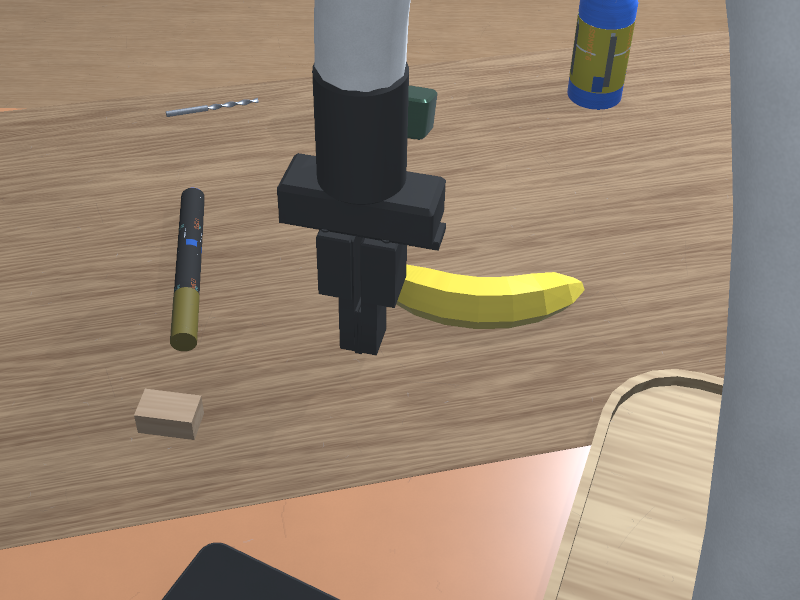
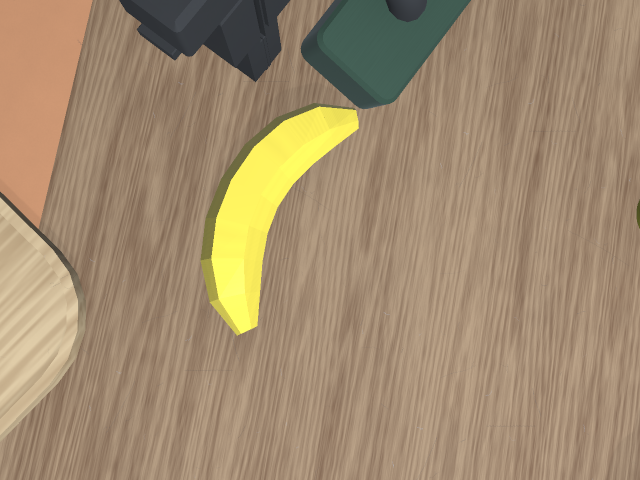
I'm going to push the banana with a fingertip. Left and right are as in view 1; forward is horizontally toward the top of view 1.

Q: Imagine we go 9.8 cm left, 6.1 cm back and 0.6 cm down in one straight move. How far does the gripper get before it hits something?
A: About 9.2 cm
